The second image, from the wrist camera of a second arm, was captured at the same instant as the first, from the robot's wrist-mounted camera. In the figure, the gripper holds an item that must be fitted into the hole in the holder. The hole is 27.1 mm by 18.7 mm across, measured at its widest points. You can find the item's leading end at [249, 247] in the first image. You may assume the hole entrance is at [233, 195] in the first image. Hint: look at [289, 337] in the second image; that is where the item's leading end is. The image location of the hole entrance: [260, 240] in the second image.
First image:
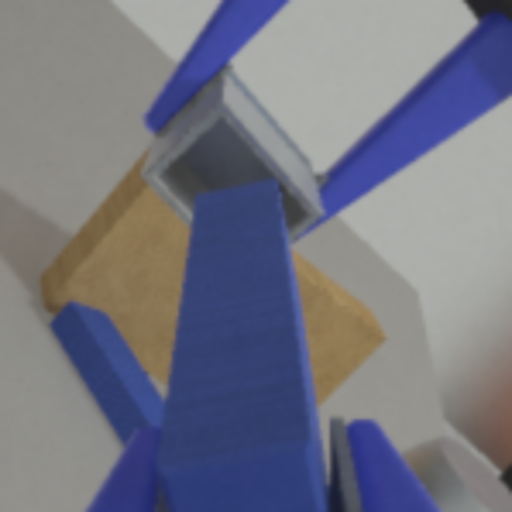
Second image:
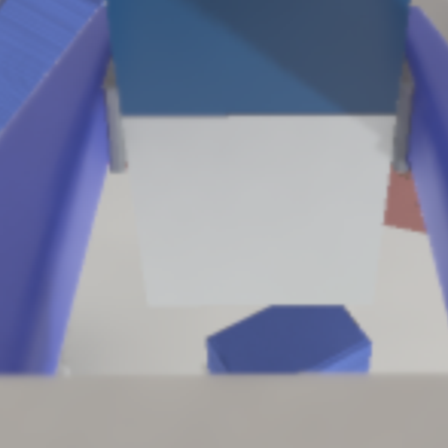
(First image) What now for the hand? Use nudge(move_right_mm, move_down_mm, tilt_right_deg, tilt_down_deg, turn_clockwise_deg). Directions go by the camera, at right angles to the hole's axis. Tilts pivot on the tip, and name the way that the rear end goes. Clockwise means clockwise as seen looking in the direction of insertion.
nudge(-3.1, -3.6, 0, 0, -30)
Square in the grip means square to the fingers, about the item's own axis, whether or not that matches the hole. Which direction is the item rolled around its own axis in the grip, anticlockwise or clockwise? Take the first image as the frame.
anticlockwise
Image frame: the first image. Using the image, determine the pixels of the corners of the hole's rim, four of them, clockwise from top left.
[156, 177], [222, 115], [308, 214], [243, 271]
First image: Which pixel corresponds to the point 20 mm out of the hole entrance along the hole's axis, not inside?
[232, 219]
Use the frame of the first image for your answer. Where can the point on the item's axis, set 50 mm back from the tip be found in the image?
[251, 335]
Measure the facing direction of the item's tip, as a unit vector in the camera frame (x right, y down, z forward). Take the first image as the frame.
[-0.04, -0.45, 0.89]
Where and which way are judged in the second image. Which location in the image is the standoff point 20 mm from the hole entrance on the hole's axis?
[260, 315]
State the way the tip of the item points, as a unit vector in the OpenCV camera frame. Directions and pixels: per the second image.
[0.00, -0.73, -0.68]
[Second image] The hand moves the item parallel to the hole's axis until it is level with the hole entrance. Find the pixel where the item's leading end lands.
[291, 239]
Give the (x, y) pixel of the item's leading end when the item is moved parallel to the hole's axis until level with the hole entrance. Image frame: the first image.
[248, 212]
